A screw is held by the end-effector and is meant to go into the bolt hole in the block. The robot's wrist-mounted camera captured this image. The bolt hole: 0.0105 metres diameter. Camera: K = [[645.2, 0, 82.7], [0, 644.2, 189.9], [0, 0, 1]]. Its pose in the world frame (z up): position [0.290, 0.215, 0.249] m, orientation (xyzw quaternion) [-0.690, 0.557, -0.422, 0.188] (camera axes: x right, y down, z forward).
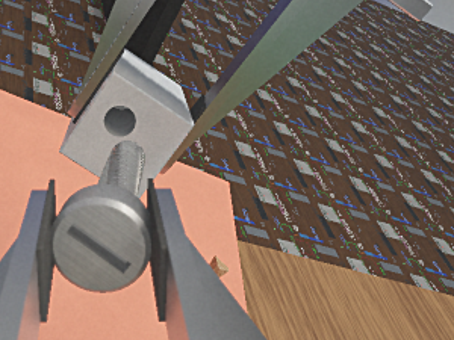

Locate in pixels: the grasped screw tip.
(127, 156)
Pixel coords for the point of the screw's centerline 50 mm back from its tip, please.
(108, 218)
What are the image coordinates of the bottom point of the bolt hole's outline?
(119, 136)
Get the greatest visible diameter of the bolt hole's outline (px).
32 px
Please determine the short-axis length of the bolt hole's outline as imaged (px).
31 px
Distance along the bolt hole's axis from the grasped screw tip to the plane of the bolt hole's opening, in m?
Unclear when looking along the axis: about 0.032 to 0.054 m. A side view would help.
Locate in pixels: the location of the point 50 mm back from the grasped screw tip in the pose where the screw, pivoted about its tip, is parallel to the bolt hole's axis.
(125, 229)
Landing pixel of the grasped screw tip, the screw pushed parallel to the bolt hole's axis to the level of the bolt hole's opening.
(128, 125)
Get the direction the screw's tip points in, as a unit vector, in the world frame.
[0.93, -0.24, -0.26]
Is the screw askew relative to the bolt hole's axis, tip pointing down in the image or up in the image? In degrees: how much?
down, 3°
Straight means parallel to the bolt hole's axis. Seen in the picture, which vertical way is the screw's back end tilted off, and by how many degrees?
Up, 3°
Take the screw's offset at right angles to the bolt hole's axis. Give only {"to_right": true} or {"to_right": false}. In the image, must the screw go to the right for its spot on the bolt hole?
{"to_right": false}
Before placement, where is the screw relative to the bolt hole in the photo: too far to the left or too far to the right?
It's too far to the right.
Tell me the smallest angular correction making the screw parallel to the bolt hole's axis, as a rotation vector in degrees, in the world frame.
[1, -1, 5]
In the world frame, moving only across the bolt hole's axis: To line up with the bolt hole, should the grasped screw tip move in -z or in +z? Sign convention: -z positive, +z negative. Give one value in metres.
0.000
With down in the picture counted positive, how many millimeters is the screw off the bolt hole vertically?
1 mm
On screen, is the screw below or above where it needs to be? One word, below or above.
below
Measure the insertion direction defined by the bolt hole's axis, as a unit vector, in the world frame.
[0.95, -0.16, -0.25]
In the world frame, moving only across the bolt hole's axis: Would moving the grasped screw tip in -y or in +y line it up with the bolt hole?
+y
